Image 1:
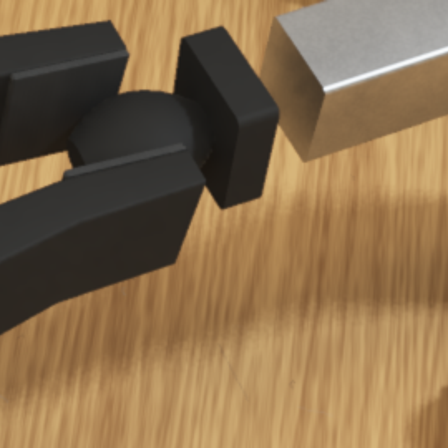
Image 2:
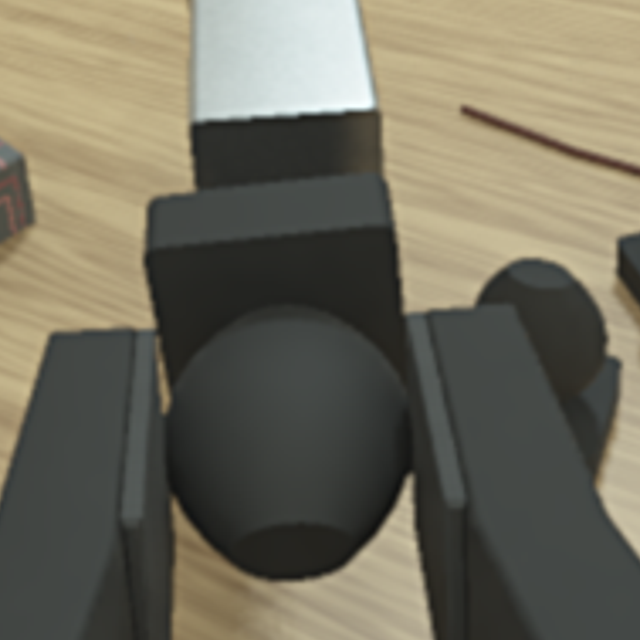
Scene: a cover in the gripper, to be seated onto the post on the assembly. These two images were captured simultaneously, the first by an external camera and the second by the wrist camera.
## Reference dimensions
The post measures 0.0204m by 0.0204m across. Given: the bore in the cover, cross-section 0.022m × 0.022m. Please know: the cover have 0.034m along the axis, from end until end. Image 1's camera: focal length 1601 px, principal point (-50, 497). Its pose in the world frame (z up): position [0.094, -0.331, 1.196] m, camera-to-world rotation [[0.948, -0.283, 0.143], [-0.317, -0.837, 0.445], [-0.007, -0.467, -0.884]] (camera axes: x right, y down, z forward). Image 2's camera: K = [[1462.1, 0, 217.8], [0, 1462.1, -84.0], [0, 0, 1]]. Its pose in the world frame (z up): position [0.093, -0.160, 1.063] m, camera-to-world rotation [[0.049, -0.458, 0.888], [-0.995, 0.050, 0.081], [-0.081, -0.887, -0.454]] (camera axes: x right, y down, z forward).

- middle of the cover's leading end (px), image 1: (242, 112)
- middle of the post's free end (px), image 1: (289, 90)
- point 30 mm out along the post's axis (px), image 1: (144, 137)
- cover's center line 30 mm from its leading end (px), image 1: (97, 157)
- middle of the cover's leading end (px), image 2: (278, 277)
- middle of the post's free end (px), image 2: (289, 192)
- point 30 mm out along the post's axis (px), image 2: (308, 402)
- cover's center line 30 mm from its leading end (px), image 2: (291, 513)
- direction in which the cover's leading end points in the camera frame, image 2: [0.00, -0.45, 0.89]
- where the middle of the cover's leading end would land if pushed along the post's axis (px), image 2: (275, 225)
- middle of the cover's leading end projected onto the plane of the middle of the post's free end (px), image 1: (280, 99)
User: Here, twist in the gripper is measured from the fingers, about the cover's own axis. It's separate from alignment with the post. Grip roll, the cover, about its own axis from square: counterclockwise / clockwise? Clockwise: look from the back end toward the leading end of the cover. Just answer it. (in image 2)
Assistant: counterclockwise
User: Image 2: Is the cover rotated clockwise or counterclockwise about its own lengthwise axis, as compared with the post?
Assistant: counterclockwise
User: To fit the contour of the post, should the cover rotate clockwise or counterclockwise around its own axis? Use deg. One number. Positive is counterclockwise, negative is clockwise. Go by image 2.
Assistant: -3
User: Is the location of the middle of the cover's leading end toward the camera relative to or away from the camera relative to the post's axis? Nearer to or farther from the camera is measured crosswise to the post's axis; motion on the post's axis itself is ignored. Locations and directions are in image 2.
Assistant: away
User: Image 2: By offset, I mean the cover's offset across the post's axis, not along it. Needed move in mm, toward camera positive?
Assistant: 4.4 mm
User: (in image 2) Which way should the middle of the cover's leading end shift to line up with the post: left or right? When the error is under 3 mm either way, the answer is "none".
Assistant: none
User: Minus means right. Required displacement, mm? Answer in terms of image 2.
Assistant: -1.9 mm
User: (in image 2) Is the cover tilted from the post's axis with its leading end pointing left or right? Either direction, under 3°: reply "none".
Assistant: none
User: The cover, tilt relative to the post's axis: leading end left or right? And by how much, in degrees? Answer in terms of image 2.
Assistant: right, 1°
